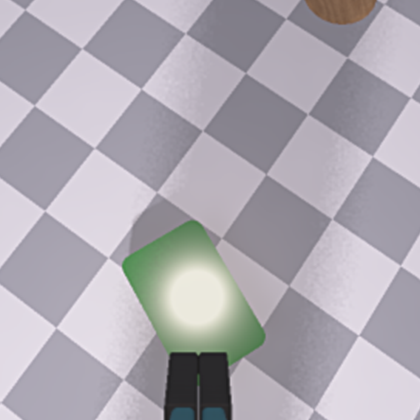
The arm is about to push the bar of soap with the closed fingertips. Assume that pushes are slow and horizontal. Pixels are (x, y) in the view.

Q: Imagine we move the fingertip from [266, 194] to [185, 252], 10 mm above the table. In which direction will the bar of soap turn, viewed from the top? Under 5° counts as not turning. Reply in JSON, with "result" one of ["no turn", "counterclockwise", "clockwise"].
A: {"result": "counterclockwise"}
